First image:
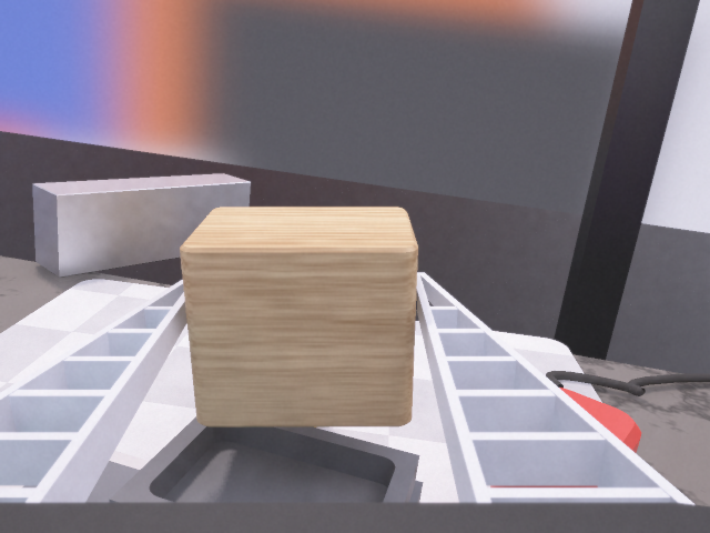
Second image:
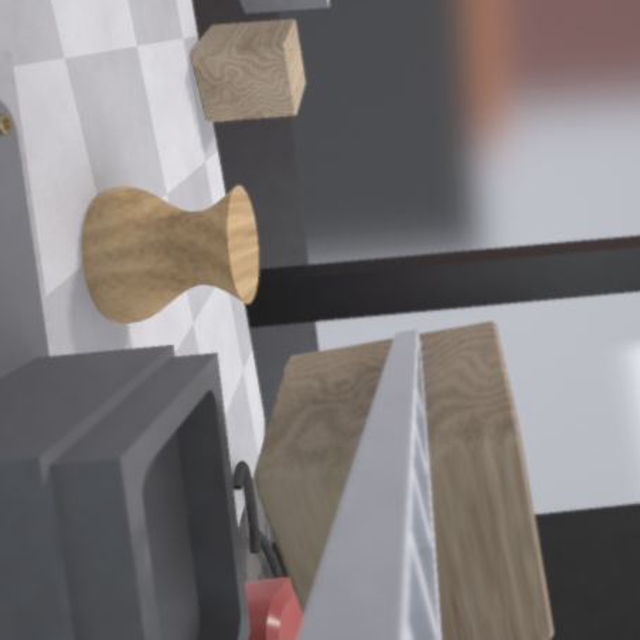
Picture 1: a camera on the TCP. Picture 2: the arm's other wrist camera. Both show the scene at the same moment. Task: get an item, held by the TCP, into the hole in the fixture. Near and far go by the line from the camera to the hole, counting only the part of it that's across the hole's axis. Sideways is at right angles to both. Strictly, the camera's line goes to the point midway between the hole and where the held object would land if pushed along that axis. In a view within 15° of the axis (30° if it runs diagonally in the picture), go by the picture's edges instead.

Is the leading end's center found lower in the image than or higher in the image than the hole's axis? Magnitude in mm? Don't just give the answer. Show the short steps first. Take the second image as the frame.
Leading end at [306, 507], hole at [200, 564]
Gap along the axis ≈ 16.3 mm
Pushed straight in, it lands at [224, 516]
Its miss has a component of 45.4 px toward the top of the picture
Scale that way ≈ 5.92 px/mm
Offset = 45.4 / 5.92 = 7.7 mm
So: Higher, 7.7 mm

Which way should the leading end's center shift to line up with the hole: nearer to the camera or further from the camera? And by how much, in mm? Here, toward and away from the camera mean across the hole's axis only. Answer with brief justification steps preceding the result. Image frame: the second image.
The second image: leading end at [306, 507], hole at [200, 564]
The first image: leading end at [308, 387], hole at [279, 475]
Let g be the gap along the axis, d the offset away from the second image's camera, and s the offset downward in the second image
s ≈ -7.7 mm
In the second image it looks 19.7 mm out along the axis: 0.95 g + 0.3 d + 0.01 s = 19.7
In the first image it looks 5.5 mm across the axis (right is positive): 0.76 d + 0.65 s = 5.5
Solving: g = 16.5 mm, d = 13.8 mm
So: Nearer, 13.8 mm

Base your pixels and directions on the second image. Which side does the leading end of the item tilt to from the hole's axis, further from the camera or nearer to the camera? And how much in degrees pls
Further, 6 deg

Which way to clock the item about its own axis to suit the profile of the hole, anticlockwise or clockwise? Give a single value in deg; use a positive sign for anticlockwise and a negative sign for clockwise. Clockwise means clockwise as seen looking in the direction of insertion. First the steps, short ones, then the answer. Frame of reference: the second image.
Across its leading end, its midline runs from [273, 408] to [335, 594]
Matched to the hole, that would run from [281, 389] to [331, 621]
So it's rolled about 16° anticlockwise
So: -16

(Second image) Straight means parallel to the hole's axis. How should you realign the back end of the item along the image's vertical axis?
Tilt it down

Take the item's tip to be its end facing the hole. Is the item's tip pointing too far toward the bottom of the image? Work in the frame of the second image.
Yes
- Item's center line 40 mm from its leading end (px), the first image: [304, 241]
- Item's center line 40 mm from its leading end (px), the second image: [503, 474]
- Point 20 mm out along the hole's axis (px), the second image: [314, 551]
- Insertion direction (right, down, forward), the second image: [-1.00, 0.09, -0.05]
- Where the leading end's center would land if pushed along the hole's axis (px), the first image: [303, 441]

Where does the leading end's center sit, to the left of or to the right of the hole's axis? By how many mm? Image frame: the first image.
Right, 5.2 mm

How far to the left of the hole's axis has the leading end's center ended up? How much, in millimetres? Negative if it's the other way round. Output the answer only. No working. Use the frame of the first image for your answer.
-5.2

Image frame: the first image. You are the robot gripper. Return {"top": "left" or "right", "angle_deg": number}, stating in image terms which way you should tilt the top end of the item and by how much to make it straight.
{"top": "right", "angle_deg": 7}

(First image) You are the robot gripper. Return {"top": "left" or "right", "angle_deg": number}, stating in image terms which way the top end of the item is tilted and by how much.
{"top": "left", "angle_deg": 7}
